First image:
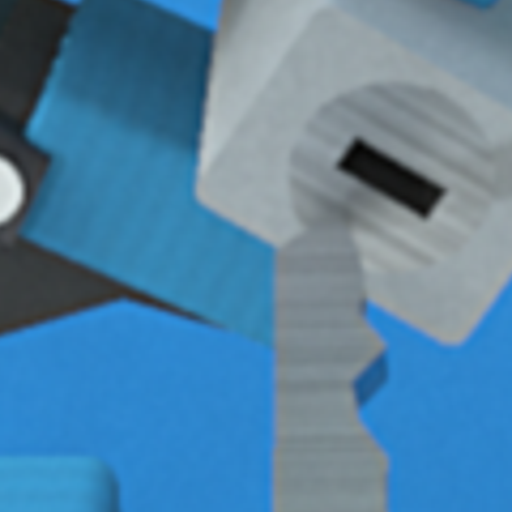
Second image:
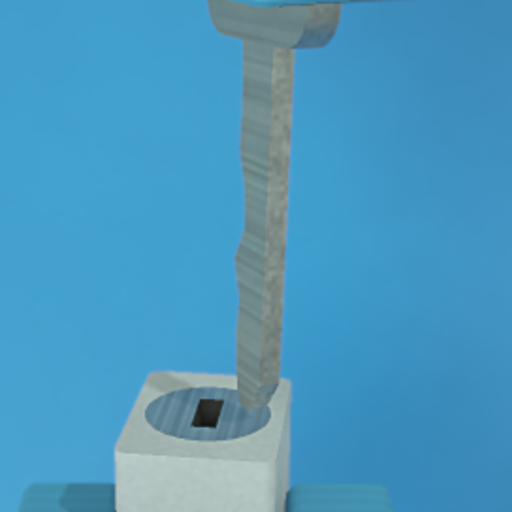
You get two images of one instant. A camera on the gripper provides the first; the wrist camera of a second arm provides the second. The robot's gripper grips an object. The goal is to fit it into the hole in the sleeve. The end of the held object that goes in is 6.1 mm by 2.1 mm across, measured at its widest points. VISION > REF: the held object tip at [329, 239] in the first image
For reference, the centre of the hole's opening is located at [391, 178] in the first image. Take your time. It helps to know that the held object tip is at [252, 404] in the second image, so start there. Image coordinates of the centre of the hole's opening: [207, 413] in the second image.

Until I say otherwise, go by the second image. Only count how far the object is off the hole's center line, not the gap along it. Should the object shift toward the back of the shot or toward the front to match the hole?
Toward the back

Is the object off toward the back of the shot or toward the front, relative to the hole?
Toward the front

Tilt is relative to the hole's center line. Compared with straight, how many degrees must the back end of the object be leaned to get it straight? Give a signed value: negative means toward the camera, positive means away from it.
-2.4°

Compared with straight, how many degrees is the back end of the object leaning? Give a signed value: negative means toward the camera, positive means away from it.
+2.4°

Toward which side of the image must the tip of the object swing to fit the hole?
Right

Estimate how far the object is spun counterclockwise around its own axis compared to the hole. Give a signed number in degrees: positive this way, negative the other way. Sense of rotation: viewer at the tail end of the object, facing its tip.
33.4
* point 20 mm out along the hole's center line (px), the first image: [394, 347]
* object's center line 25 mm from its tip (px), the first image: [335, 489]
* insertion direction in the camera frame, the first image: [0.01, -0.27, 0.96]
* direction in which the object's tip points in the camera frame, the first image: [-0.02, -0.32, 0.95]
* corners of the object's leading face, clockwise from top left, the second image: [238, 402], [258, 399], [267, 405], [247, 409]
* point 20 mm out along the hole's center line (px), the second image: [208, 212]
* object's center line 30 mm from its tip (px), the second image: [265, 86]
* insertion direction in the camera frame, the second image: [0.00, 0.97, 0.25]
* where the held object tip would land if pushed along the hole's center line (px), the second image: [252, 422]
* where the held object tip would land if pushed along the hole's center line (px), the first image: [330, 224]

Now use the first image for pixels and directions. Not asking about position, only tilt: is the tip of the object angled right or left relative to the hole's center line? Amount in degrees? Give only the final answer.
left, 1.4 degrees
